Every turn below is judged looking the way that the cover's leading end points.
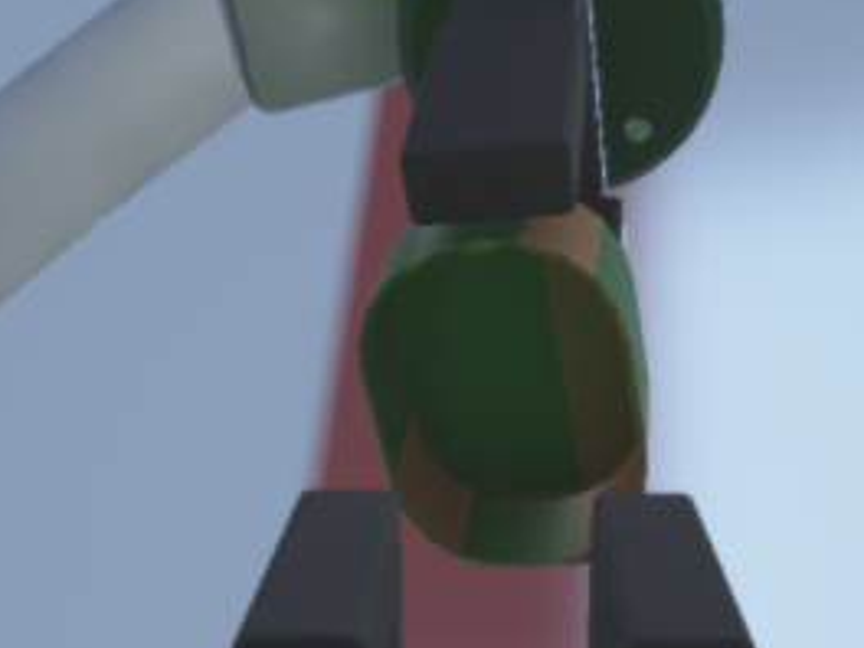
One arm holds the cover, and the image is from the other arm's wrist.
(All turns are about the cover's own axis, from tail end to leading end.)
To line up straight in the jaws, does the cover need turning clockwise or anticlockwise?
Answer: Anticlockwise
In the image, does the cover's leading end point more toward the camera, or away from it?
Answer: Toward
